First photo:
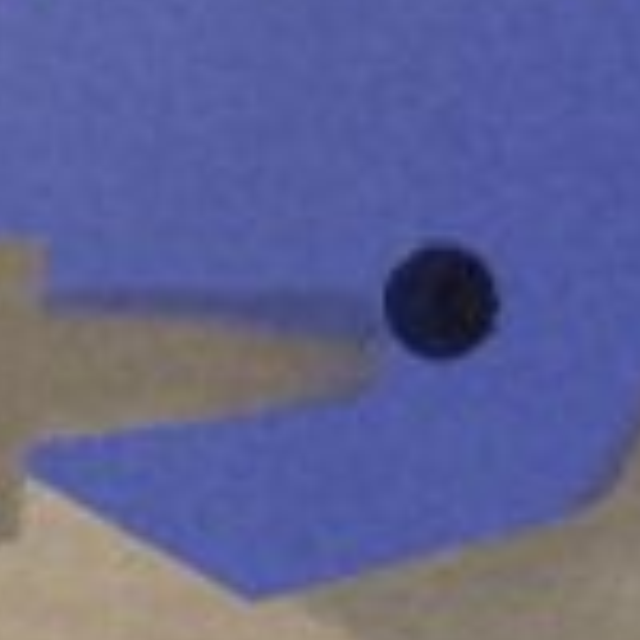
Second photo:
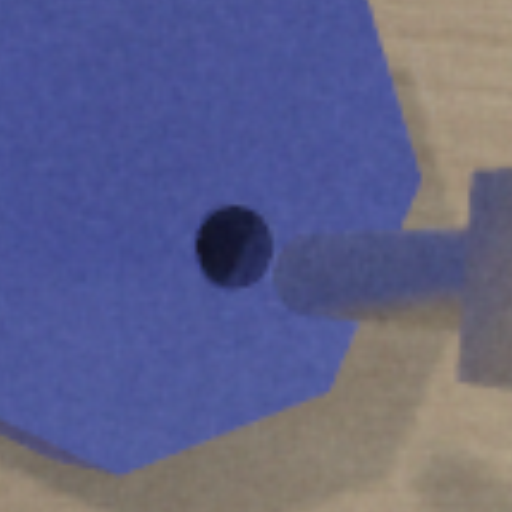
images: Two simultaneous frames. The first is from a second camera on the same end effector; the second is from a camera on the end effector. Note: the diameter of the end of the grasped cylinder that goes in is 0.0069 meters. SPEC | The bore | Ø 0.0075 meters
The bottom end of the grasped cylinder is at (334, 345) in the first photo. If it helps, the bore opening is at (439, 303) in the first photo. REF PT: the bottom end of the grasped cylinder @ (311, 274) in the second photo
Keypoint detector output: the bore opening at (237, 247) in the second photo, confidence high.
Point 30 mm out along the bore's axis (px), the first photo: (330, 301)
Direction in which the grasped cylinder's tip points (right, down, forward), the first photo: [0.20, -0.09, 0.98]
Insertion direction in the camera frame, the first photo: [0.07, -0.08, 0.99]
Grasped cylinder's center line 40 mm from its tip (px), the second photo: (496, 281)
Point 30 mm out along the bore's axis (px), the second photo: (386, 239)
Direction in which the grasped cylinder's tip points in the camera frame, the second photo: [-0.25, -0.10, 0.96]
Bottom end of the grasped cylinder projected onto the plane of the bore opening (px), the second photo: (217, 276)
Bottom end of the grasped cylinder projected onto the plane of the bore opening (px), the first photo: (407, 342)
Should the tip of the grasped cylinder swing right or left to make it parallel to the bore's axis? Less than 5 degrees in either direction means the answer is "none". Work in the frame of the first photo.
Left
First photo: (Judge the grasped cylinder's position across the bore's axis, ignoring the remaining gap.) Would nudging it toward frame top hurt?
No
